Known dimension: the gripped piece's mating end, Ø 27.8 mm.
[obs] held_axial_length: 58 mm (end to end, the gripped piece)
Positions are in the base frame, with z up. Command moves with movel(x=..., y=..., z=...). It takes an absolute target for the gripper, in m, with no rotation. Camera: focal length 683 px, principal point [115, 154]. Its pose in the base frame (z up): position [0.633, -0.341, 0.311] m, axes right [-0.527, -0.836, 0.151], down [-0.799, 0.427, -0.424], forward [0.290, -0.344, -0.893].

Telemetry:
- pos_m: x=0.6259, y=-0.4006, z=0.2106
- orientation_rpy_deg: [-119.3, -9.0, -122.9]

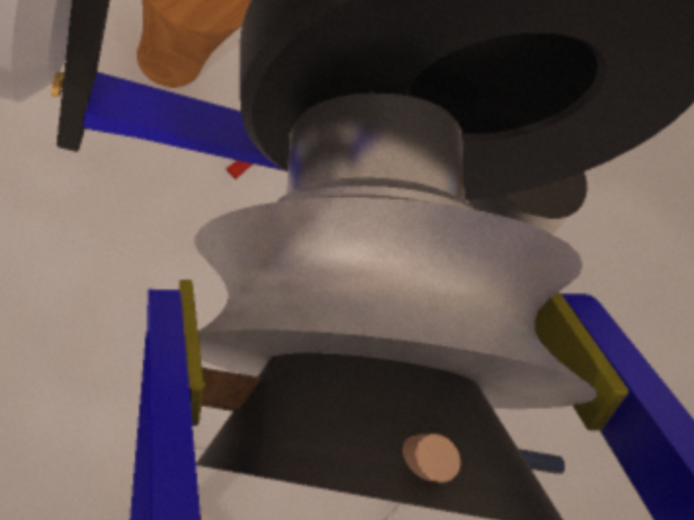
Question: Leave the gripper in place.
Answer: movel(x=0.6259, y=-0.4006, z=0.2106)
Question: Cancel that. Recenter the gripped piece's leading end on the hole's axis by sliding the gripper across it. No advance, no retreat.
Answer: movel(x=0.6160, y=-0.4148, z=0.2214)
